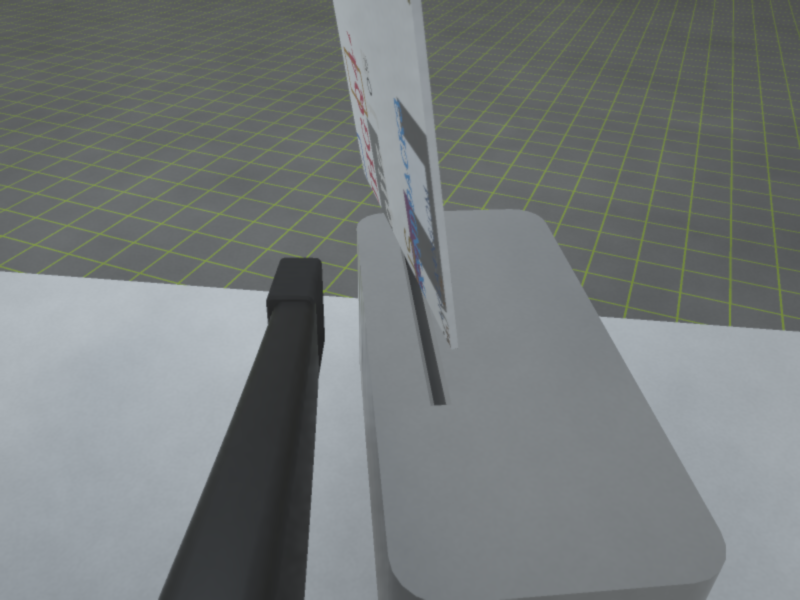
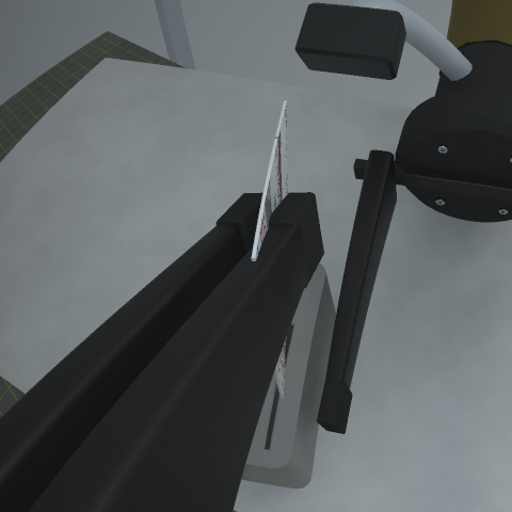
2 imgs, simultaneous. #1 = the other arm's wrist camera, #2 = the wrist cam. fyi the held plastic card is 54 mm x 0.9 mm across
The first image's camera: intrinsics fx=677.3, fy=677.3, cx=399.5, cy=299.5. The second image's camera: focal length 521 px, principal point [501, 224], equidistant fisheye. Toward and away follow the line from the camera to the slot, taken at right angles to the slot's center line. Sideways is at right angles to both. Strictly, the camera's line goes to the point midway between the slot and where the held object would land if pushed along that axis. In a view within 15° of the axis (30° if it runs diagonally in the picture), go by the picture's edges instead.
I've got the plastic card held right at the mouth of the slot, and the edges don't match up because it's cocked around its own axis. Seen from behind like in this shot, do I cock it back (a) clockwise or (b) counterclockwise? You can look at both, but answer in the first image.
a
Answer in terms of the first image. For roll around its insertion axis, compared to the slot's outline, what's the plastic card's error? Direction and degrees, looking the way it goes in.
Counterclockwise 8°
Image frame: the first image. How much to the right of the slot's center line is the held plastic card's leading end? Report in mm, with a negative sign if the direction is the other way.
-3.3
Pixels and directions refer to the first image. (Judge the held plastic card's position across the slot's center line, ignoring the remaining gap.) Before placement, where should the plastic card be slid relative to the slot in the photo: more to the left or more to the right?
It should be slid more to the right.
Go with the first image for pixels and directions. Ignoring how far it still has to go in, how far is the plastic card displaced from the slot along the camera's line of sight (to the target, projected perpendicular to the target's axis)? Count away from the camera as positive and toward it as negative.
-13.8 mm
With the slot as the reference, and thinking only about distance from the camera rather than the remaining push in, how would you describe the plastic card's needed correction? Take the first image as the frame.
Further from the camera
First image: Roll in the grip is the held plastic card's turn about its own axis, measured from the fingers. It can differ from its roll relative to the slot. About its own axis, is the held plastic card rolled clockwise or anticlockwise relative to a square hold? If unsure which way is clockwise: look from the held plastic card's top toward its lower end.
Anticlockwise
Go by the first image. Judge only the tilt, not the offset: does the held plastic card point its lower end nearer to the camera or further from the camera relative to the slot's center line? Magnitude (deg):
1° further
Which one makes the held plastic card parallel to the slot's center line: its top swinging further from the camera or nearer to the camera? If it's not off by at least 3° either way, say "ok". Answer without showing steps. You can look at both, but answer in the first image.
ok
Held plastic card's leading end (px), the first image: [401, 243]
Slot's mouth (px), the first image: [418, 299]
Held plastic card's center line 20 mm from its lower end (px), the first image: [382, 118]
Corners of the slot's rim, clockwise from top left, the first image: [399, 229], [408, 228], [446, 399], [434, 400]
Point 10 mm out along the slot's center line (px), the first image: [420, 254]
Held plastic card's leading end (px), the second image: [285, 331]
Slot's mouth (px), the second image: [278, 383]
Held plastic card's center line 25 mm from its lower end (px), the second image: [281, 297]
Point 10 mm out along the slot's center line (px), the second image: [272, 373]
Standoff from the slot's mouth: 20.3 mm
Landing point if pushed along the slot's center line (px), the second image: [296, 355]
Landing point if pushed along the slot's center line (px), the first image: [399, 345]
